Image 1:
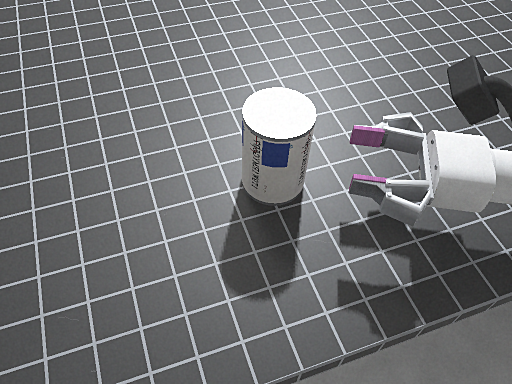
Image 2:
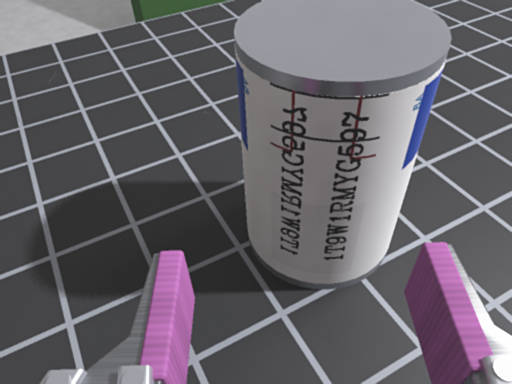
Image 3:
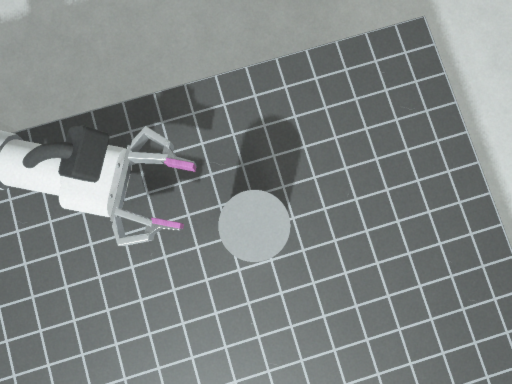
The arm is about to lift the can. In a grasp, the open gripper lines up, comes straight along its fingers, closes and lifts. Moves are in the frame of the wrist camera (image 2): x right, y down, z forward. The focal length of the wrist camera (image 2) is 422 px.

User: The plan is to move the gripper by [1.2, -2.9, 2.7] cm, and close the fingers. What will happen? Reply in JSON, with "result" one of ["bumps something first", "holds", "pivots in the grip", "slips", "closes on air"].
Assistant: {"result": "closes on air"}

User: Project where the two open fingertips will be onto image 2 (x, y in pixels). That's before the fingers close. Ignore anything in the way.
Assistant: [237, 175] and [417, 169]

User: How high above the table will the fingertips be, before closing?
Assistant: 7.7 cm

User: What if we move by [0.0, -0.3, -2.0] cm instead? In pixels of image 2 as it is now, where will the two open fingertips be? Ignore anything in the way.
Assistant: [176, 278] and [443, 270]

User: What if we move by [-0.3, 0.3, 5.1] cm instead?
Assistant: [202, 258] and [357, 253]
